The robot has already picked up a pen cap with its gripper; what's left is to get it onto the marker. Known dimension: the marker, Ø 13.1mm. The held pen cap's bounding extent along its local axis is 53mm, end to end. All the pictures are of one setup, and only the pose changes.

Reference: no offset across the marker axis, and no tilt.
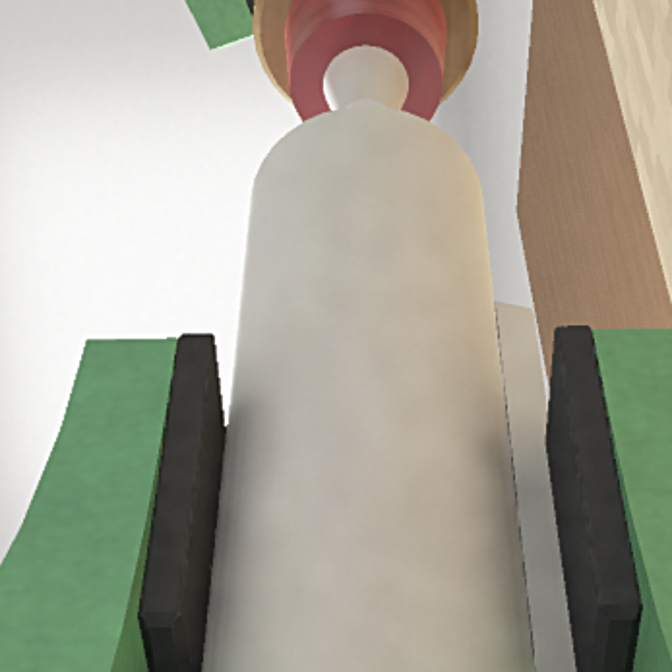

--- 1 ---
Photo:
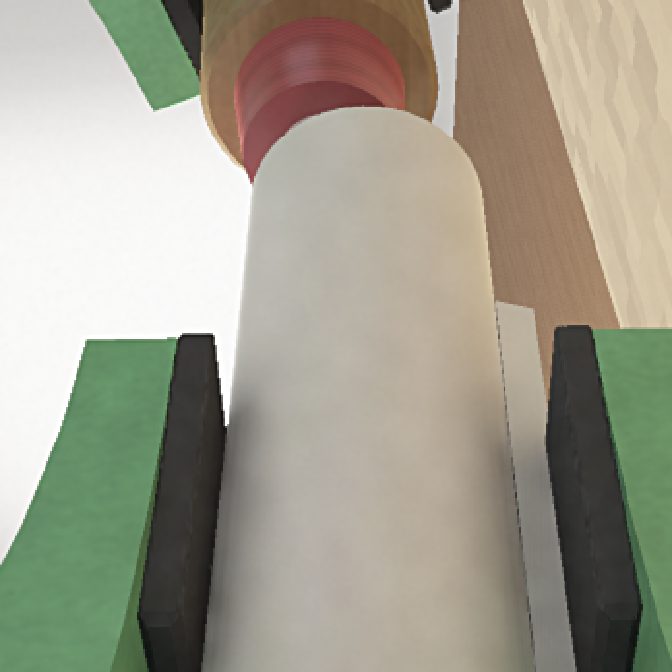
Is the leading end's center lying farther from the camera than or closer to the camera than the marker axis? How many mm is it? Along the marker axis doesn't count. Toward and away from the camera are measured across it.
1 mm closer
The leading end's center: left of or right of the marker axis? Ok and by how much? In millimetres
3 mm right
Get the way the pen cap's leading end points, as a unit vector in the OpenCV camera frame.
[-0.01, -0.69, 0.73]
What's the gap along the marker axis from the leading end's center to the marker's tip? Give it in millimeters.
3 mm

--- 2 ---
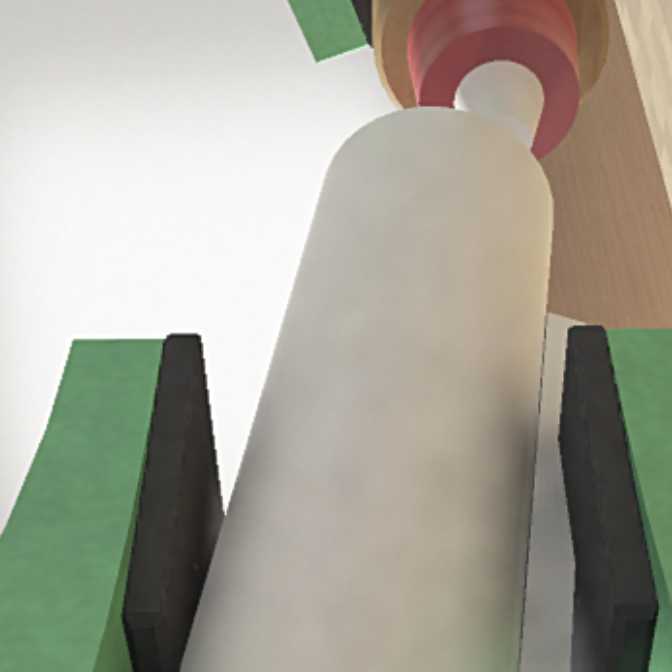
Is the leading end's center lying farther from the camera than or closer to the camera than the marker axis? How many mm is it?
1 mm farther
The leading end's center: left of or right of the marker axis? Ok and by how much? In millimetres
5 mm left
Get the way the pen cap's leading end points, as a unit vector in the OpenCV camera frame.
[0.13, -0.68, 0.72]
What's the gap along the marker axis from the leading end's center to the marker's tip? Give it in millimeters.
6 mm
